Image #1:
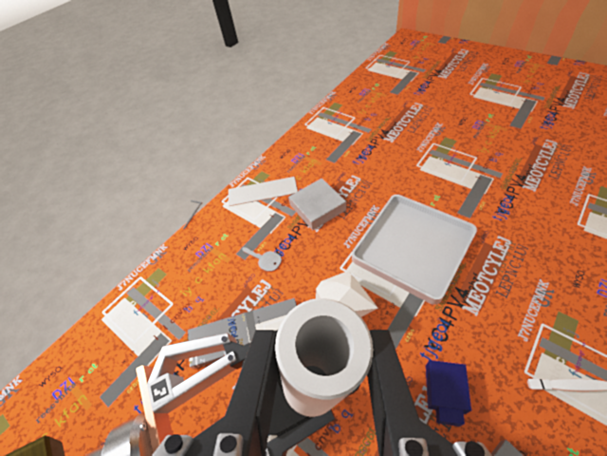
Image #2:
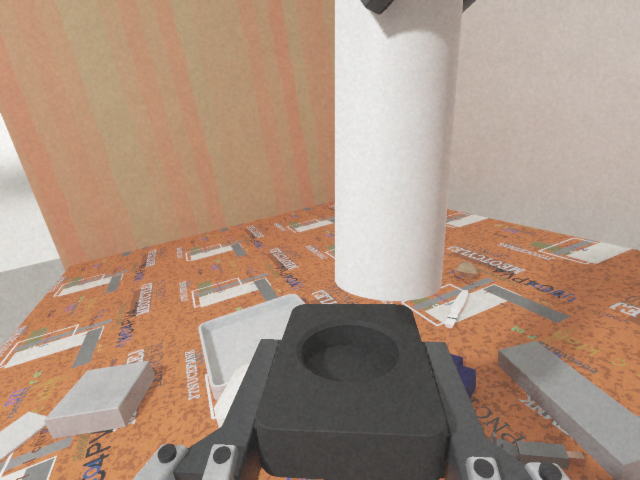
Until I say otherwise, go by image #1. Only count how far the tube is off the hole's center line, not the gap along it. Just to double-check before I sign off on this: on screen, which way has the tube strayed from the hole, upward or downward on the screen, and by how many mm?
Downward, 12 mm
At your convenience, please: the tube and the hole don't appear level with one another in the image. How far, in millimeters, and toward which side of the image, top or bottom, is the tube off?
Toward the bottom, 12 mm
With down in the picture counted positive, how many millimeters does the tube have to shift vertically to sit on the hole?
-12 mm
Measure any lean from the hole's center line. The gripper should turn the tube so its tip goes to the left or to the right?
So the tip goes to the right.
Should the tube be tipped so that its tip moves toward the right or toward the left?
Its tip should move toward the right.
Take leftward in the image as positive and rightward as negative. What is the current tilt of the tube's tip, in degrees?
3°
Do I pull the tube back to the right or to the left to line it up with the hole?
left
